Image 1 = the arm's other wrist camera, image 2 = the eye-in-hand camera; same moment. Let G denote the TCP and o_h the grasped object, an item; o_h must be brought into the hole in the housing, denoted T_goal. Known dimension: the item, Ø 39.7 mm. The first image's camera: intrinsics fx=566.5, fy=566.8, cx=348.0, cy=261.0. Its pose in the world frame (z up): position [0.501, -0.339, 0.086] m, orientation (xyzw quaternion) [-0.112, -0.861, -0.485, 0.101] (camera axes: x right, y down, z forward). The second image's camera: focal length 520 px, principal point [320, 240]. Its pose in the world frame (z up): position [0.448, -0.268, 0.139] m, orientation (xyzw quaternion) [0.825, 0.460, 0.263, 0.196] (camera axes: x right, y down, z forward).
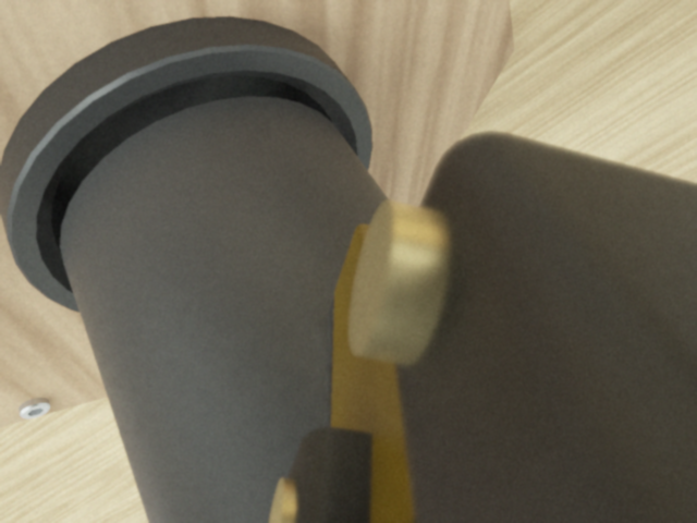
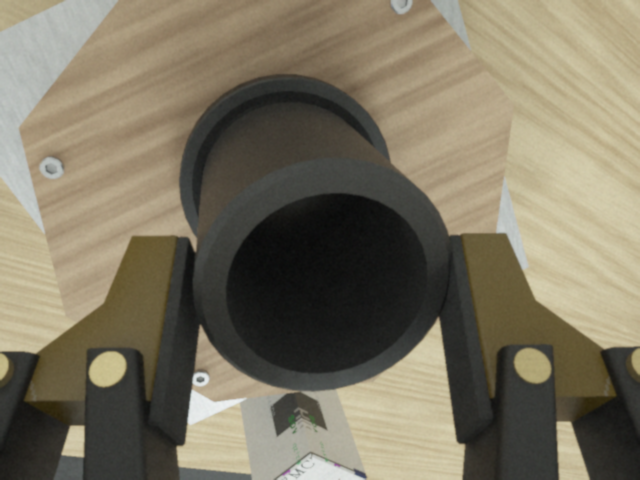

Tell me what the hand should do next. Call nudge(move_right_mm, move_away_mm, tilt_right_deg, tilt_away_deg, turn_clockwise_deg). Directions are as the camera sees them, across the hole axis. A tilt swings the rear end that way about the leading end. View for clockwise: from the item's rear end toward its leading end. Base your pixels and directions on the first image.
nudge(0.0, 0.0, 0, 0, 0)
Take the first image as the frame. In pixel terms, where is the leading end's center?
[221, 220]
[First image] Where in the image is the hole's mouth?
[216, 211]
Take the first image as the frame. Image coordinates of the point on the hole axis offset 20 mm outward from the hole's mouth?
[277, 329]
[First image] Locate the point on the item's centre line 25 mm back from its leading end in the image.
[302, 376]
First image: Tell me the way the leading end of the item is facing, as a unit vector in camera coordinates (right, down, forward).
[-0.48, -0.75, 0.46]
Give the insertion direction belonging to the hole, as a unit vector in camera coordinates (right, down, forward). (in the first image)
[-0.47, -0.75, 0.47]
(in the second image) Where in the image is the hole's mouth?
[289, 188]
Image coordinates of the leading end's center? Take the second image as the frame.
[290, 190]
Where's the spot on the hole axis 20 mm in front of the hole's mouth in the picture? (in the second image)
[302, 220]
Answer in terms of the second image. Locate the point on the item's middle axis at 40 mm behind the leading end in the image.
[322, 270]
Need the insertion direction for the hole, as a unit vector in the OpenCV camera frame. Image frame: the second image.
[-0.18, -0.41, 0.90]
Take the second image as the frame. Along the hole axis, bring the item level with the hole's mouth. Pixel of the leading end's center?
[289, 188]
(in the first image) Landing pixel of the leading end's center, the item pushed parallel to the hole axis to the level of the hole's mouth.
[216, 211]
